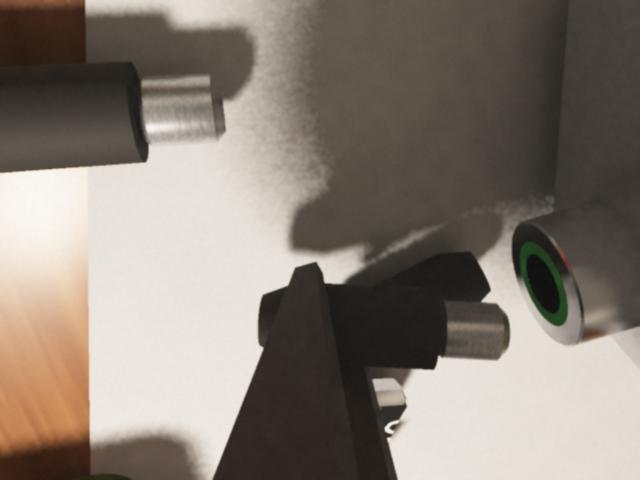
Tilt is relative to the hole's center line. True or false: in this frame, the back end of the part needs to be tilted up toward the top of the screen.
False

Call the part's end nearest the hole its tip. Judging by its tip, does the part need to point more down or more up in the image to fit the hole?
up

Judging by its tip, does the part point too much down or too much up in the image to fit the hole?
down

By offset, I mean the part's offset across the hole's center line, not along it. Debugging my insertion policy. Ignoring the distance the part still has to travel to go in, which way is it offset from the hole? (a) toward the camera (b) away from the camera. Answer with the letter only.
b

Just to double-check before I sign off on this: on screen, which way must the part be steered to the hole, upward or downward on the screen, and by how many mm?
Upward, 7 mm

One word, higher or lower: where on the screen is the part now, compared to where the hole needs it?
lower
